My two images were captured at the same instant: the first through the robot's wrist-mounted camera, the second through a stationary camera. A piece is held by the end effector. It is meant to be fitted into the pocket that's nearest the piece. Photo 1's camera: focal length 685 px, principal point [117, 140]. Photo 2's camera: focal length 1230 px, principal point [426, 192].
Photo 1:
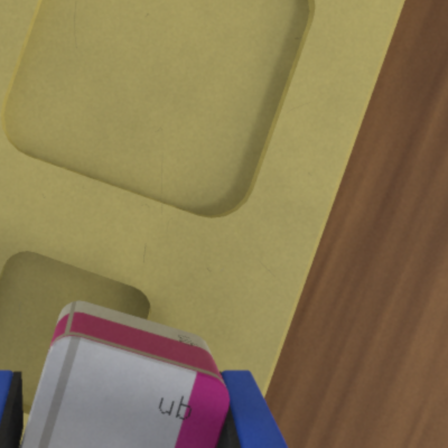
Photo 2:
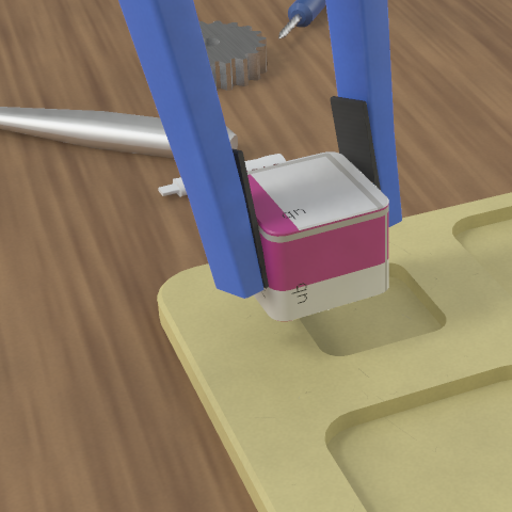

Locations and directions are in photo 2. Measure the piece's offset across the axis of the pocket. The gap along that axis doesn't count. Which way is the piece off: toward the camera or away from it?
Toward the camera, 3.8 mm.
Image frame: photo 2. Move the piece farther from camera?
Yes
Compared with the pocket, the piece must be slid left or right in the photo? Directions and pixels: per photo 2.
Right
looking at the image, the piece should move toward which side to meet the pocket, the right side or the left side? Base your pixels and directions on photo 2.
the right side
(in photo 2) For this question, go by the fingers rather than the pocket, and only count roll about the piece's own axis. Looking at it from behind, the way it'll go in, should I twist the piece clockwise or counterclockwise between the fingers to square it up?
counterclockwise
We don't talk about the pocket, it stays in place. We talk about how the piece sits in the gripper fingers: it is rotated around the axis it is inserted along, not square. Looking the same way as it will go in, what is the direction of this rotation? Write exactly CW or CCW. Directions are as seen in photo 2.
CW
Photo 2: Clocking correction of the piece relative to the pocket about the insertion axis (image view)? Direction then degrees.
CW 3 deg
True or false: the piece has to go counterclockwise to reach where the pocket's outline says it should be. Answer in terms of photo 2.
False.
